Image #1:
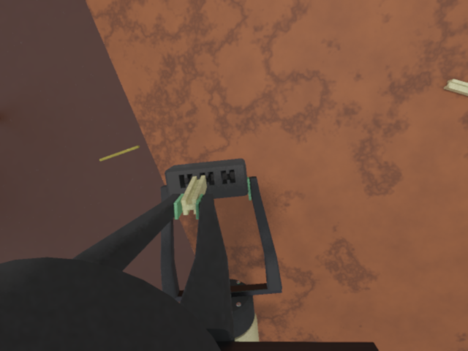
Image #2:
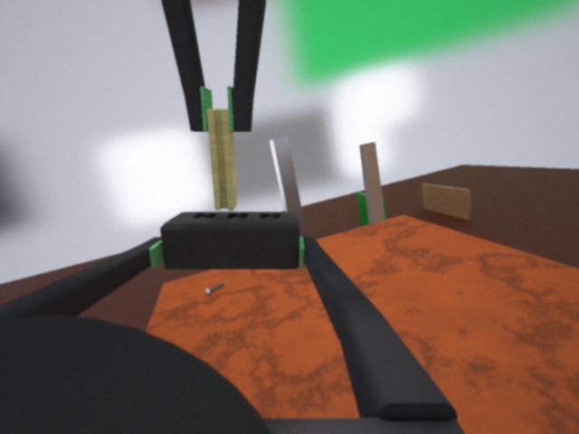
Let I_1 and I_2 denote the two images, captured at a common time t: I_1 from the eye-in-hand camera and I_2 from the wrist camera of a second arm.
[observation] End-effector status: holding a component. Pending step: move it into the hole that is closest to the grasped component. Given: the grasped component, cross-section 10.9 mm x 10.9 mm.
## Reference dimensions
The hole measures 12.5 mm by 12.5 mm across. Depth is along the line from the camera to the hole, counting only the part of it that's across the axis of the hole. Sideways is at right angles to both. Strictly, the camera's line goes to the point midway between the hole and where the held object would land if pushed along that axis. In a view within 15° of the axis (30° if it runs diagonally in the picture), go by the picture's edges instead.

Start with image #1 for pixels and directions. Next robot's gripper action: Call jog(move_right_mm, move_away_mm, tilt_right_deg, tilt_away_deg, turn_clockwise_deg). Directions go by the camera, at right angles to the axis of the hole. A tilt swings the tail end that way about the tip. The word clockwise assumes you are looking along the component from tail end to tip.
jog(4.4, -4.1, -4, -4, 0)
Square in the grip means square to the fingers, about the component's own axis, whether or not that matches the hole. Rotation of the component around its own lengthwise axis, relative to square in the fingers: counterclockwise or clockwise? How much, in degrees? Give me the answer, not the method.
counterclockwise, 5 degrees
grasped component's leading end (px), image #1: [200, 181]
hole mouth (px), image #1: [207, 179]
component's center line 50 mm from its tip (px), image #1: [190, 204]
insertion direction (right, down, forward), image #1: [0.01, -0.21, 0.98]
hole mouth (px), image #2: [237, 215]
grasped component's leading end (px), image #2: [226, 207]
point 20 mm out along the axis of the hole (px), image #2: [235, 182]
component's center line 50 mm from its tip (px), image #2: [220, 118]
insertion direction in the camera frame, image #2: [0.00, 0.97, 0.25]
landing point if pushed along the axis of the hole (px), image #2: [226, 215]
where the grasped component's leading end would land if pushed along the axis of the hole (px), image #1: [200, 180]
